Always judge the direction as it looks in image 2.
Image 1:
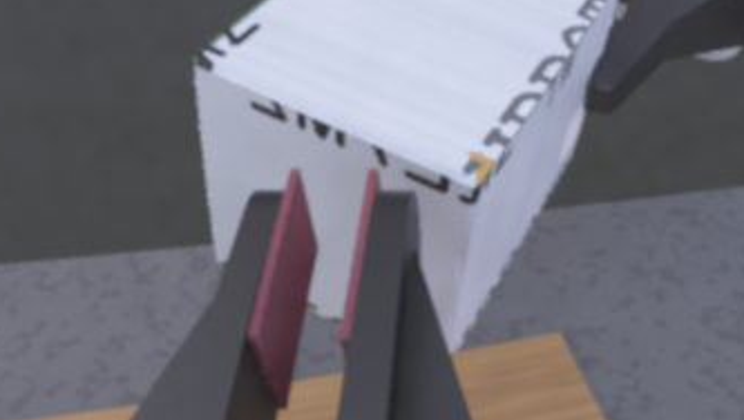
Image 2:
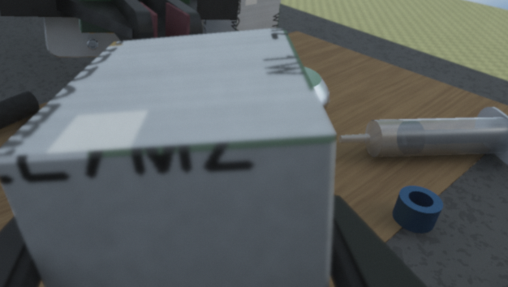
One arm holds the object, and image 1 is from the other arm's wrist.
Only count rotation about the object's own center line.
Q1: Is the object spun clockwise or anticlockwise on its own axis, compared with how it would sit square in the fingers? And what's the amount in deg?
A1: 7° anticlockwise

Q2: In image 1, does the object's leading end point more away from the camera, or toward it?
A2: Toward

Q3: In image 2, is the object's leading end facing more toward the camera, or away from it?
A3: Away
